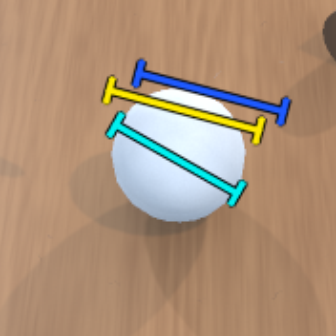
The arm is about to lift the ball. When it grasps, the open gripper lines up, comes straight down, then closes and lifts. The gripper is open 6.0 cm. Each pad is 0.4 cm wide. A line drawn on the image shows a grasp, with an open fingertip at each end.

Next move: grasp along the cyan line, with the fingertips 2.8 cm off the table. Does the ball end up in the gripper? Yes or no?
Yes
